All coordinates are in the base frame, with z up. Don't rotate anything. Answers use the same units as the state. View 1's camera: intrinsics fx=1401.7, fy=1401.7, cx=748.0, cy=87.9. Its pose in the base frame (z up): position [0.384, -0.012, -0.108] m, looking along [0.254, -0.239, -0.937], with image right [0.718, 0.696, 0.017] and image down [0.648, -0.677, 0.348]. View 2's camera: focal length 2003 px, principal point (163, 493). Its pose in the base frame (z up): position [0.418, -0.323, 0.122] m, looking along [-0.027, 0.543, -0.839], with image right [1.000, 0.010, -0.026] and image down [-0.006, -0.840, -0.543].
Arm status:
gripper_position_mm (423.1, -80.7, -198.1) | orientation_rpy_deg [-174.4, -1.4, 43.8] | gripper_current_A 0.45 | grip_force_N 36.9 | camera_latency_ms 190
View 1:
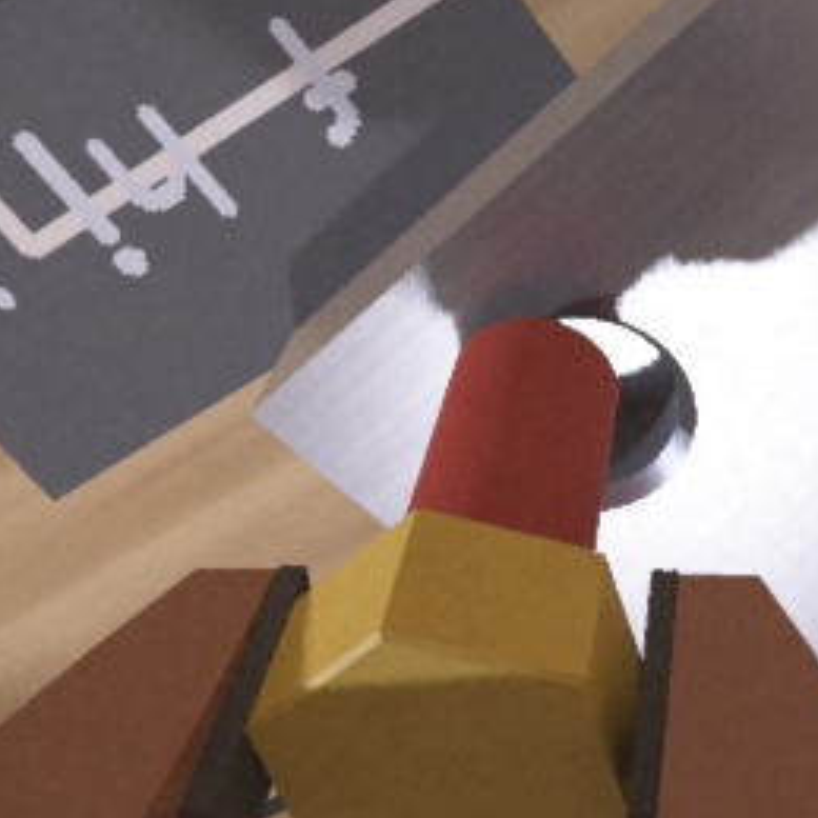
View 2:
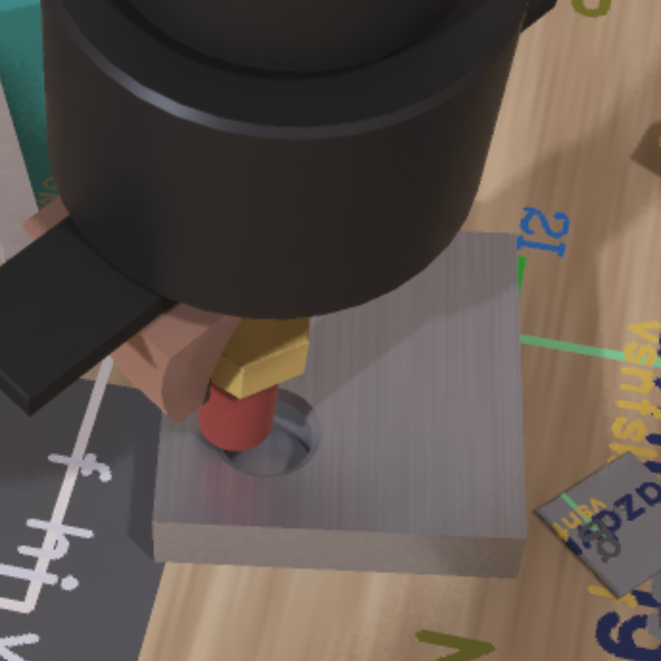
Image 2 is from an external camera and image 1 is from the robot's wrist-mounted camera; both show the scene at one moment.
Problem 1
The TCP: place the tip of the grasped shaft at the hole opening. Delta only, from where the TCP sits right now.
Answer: (6.6, -1.3, -3.2)
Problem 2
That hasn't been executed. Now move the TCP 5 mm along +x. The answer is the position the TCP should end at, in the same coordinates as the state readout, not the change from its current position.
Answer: (428.1, -80.7, -198.1)
